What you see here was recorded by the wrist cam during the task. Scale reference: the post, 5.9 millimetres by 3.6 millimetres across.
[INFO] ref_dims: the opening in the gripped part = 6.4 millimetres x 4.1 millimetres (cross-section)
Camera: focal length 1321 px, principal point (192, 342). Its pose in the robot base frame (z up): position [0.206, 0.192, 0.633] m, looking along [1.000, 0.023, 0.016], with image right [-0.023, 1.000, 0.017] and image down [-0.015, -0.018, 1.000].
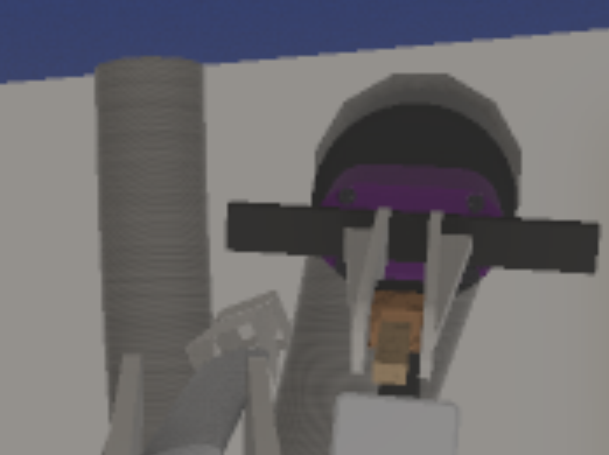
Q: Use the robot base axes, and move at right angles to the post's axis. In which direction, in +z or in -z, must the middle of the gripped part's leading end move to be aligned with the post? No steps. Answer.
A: +z
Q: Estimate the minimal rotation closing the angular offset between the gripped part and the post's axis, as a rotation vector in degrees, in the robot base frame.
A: [0, 0, 0]
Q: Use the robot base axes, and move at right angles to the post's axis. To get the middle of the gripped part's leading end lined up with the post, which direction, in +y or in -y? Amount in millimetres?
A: +y, 19.8 mm
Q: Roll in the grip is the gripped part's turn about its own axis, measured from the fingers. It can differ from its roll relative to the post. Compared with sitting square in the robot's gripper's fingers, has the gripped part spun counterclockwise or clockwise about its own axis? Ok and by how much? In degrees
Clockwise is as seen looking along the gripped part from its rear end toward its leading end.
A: Counterclockwise, 24°
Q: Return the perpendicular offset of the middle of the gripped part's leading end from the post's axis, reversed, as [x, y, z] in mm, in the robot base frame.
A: [-0.4, 19.8, 15.8]
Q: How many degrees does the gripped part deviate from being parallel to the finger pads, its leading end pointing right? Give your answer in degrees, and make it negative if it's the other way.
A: +10
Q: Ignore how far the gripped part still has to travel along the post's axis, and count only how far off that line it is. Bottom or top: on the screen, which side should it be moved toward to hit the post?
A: bottom
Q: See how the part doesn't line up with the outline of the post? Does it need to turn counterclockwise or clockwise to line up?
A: clockwise
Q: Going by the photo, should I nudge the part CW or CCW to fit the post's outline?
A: Nudge it 25° CW.
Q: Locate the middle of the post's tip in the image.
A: (389, 373)
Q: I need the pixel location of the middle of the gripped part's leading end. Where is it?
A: (256, 321)
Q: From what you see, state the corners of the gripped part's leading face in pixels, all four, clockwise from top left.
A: (218, 310), (276, 288), (294, 333), (236, 354)
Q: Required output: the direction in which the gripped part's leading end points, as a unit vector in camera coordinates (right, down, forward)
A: [0.18, -0.25, 0.95]
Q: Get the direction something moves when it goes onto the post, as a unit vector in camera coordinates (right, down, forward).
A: [0.18, -0.25, 0.95]
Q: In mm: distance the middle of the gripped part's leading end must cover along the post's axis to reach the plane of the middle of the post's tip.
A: 26.3 mm
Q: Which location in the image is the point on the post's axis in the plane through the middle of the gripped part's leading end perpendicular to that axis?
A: (383, 419)
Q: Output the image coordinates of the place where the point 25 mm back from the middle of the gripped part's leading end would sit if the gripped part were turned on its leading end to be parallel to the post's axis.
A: (232, 364)
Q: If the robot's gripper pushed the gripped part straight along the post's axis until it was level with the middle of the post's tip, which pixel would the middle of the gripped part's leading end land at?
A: (276, 286)
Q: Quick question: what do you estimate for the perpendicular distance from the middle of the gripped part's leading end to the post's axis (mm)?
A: 25.3 mm
